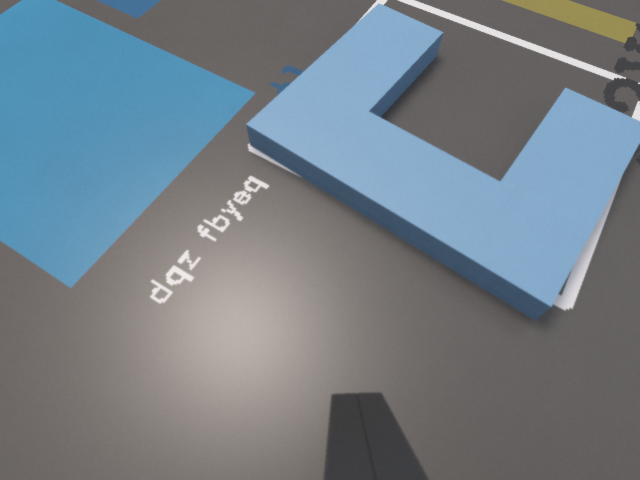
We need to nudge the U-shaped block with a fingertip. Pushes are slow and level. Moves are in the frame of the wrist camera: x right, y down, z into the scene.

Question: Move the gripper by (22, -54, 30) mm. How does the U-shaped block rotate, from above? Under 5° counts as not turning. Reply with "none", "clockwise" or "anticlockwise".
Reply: none
